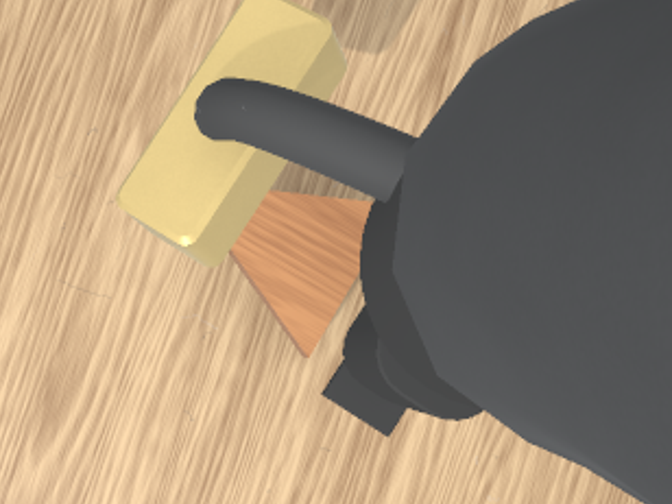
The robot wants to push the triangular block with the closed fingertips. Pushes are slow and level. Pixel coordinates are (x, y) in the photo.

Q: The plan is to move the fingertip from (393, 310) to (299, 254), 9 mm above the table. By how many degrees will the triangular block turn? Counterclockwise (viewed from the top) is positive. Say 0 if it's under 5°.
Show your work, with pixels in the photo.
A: In the photo, it goes mostly left.
The center of mass is at (293, 250).
The push's line passes through the center of mass.
Pushing left, through the center of mass, slides it with almost no turn.
Answer: 0
